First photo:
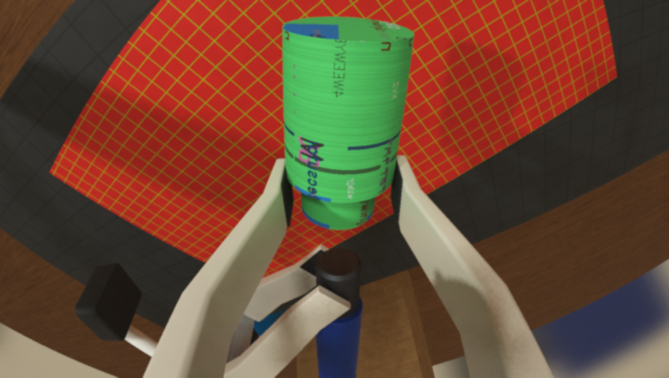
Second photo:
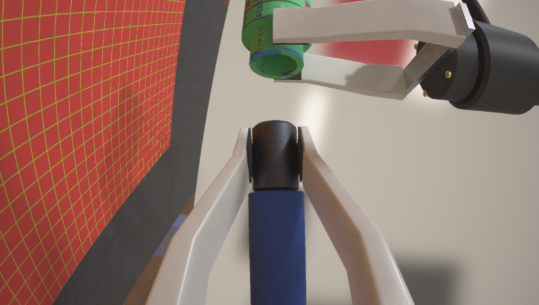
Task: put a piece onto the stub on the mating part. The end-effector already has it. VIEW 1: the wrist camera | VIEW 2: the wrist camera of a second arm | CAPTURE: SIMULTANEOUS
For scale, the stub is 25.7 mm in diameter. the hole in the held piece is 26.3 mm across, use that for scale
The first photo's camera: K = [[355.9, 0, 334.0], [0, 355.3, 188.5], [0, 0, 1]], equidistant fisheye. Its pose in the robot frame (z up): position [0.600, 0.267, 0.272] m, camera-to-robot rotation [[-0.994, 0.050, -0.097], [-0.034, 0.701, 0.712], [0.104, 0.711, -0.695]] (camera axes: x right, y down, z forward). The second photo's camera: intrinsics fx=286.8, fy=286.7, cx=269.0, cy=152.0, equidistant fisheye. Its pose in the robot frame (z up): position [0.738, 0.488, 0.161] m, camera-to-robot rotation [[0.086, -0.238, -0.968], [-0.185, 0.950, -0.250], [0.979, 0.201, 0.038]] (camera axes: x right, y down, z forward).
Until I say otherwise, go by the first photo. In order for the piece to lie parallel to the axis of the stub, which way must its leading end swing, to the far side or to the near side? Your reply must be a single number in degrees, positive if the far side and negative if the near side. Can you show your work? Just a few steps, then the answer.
If it were straight, the piece would be seen about 54° from end-on
It's seen about 51° from end-on
Its rear end leans 54 - 51 = 3° to the near side, so its leading end points to the far side
Answer: -3

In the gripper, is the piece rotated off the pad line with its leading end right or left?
Left

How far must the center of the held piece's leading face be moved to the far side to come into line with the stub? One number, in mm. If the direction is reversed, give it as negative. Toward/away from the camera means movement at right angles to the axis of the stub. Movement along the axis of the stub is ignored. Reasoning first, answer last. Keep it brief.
The first photo: leading end at x=337, y=205, stub at x=338, y=261
The second photo: leading end at x=276, y=65, stub at x=274, y=126
Let g be the gap along the axis, d the offset away from the first photo's camera, and s the offset to the right in the first photo
s ≈ -0.6 mm
In the first photo it looks 26.3 mm out along the axis: 0.7 g + 0.71 d = 26.3
In the second photo it looks 2.5 mm across the axis (right is positive): -1.0 d + 0.01 s = 2.5
Solving: g = 40.1 mm, d = -2.5 mm
Answer: +2.5

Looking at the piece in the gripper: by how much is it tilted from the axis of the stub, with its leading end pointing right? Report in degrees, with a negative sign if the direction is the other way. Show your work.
Leading end at x=337, y=205
50 mm back along its center line: x=343, y=107
If it were straight, that would be at x=337, y=104
The difference has a component of 5.8 px right
At about 2.51 px/mm, that's 5.8 / 2.51 = 2.3 mm
Its rear end leans asin(2.3 / 50) = 3° that way, so its leading end points left
Answer: -3
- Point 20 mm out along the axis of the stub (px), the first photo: x=338, y=234
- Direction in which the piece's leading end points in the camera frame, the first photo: [-0.04, 0.80, 0.60]
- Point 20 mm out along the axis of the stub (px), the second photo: x=273, y=94
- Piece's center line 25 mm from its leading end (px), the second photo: x=277, y=35
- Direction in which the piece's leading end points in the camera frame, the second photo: [-0.03, 0.96, -0.27]
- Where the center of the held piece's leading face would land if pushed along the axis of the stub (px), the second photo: x=278, y=125
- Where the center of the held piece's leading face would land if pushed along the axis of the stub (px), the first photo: x=337, y=264

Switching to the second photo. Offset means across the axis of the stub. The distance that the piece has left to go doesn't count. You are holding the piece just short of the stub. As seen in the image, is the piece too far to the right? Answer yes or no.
Yes

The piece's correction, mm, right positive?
-2.5 mm
